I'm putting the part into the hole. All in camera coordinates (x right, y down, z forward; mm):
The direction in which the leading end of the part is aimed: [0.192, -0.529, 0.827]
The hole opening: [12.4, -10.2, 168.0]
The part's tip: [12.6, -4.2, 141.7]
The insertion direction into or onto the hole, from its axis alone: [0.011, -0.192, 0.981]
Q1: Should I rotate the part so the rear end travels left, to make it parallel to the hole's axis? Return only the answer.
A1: No
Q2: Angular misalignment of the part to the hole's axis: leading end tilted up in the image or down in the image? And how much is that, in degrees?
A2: 21° up
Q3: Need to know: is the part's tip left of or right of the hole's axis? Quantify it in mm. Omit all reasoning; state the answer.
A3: 0.5 mm right
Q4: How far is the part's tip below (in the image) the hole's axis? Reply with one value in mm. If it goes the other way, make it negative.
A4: 0.8
